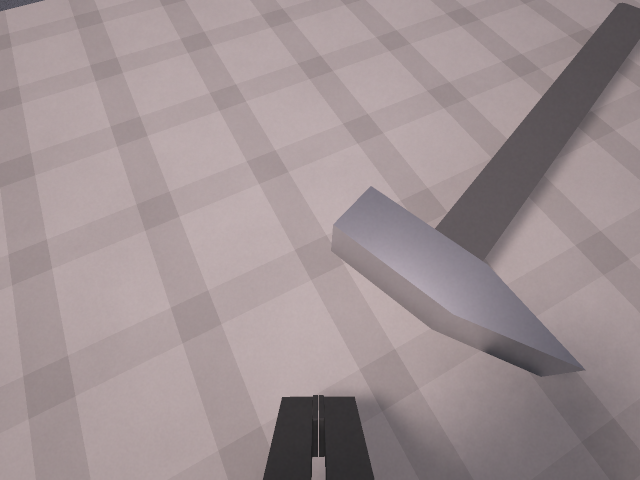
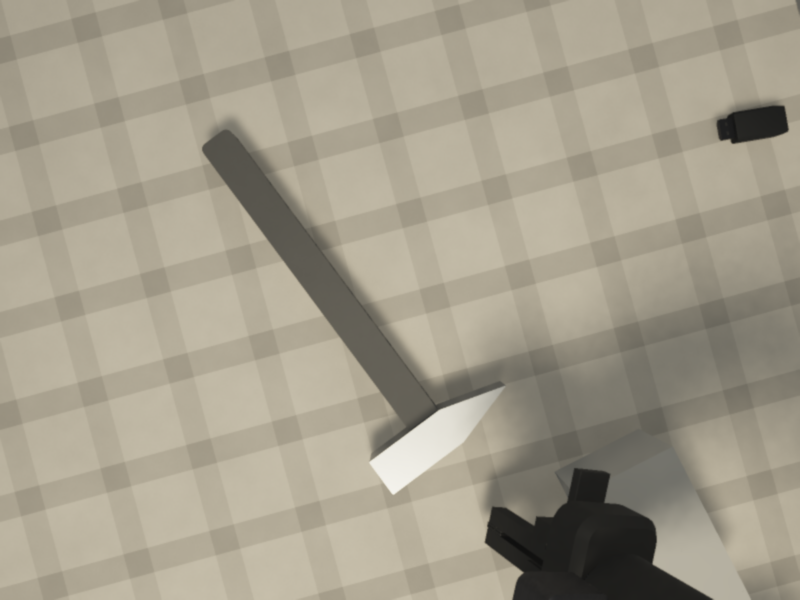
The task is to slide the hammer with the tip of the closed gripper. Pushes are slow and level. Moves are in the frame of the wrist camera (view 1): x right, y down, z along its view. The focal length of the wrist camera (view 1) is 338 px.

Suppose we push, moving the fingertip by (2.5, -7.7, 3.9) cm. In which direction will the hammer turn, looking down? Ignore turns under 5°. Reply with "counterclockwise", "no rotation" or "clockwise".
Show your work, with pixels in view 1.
The push goes from (318, 411) to (375, 191).
In view 1, it goes mostly up.
The center of mass is at (446, 247). Projected to the push's height, it's at (453, 238).
The push's line passes left of the center of mass.
Pushing up, left of the center of mass, turns it clockwise.
Answer: clockwise
